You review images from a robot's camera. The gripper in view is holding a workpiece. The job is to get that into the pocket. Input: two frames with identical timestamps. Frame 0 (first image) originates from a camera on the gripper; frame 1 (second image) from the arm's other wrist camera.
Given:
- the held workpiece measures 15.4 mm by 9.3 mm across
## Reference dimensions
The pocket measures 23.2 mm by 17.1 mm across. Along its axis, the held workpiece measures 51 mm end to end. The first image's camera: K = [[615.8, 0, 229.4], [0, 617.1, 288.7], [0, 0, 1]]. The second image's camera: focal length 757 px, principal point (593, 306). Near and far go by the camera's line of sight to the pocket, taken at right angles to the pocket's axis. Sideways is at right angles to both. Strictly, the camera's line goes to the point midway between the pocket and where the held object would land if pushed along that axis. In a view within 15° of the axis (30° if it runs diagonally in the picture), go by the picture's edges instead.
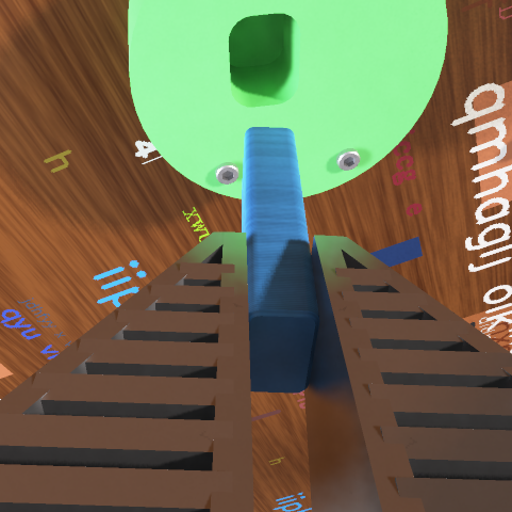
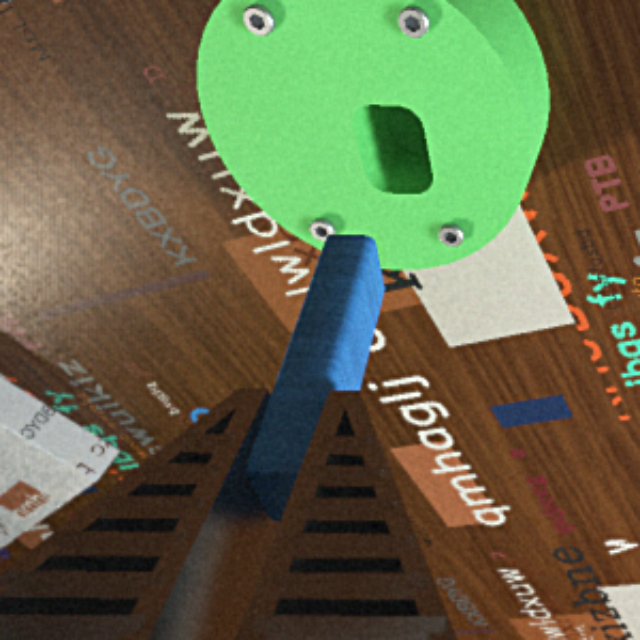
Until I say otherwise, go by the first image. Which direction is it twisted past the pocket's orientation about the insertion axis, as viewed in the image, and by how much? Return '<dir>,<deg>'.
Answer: clockwise,5

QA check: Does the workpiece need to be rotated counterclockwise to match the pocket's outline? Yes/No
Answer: Yes

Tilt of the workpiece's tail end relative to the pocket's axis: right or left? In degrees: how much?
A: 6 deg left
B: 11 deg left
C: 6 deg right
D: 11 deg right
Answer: A

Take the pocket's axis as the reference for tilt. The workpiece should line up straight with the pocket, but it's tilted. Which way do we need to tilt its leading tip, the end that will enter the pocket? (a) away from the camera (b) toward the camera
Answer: b

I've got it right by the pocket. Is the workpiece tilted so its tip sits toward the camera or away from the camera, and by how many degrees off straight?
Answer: Tip away from the camera, 8°

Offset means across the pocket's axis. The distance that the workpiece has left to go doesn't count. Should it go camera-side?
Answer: No.

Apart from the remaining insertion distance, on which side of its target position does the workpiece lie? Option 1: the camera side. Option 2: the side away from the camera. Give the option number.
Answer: 1
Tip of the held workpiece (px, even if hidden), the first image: (267, 163)
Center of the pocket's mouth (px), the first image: (264, 62)
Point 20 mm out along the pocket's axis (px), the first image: (279, 105)
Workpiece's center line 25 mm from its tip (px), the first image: (271, 239)
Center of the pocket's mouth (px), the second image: (393, 151)
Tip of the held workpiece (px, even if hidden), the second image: (356, 263)
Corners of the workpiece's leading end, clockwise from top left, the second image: (328, 234), (372, 235), (383, 289), (342, 288)
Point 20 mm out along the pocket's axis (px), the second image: (364, 195)
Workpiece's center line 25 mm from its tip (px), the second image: (327, 362)
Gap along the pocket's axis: 42 mm
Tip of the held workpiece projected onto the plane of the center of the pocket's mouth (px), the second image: (420, 157)
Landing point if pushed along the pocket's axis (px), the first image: (238, 59)

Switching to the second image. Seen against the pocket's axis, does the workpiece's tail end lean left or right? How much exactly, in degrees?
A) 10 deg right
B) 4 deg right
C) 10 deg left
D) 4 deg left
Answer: A

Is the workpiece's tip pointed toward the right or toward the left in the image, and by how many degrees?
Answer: Toward the left, 10°
